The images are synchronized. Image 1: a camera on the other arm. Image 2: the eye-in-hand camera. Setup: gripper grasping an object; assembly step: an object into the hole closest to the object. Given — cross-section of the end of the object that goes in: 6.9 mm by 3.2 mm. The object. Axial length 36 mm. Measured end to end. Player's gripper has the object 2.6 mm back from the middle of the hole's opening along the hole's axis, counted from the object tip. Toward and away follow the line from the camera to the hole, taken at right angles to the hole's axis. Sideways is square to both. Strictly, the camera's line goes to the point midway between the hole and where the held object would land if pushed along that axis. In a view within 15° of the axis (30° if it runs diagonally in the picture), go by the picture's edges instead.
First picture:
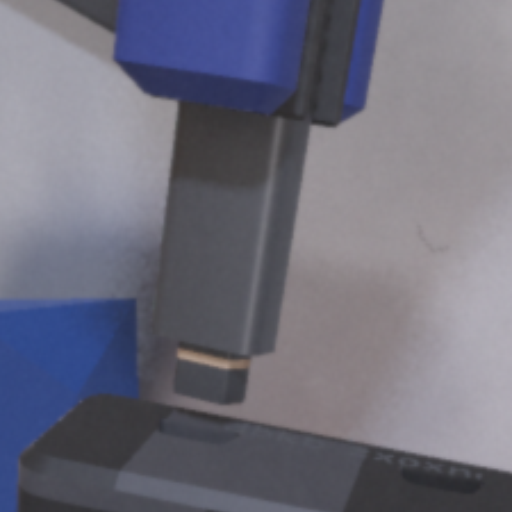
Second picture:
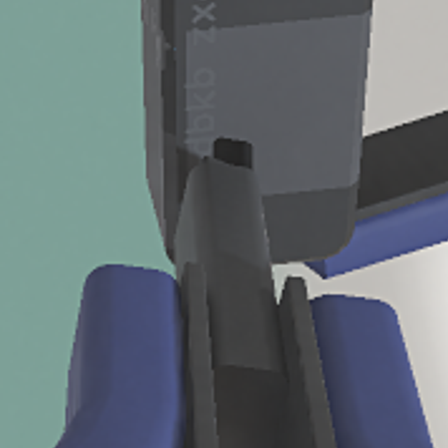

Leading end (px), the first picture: (204, 397)
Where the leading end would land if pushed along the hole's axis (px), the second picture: (208, 172)
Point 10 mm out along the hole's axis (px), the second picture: (252, 223)
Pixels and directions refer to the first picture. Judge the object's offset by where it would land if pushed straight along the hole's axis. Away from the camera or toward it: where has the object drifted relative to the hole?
Away from it
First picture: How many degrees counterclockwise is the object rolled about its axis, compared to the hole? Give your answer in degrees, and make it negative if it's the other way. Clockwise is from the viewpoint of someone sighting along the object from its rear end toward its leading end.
-11
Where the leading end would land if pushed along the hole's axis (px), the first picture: (202, 423)
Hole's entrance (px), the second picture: (232, 170)
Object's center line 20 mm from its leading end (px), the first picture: (237, 167)
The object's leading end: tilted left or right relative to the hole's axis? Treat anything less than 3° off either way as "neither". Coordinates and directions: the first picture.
neither
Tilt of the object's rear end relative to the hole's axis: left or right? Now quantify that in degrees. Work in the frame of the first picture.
Right, 2°
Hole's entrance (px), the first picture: (195, 431)
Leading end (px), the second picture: (212, 185)
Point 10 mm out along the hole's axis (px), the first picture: (207, 324)
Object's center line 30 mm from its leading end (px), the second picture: (231, 376)
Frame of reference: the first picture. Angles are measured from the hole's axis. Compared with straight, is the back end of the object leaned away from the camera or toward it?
Away from the camera
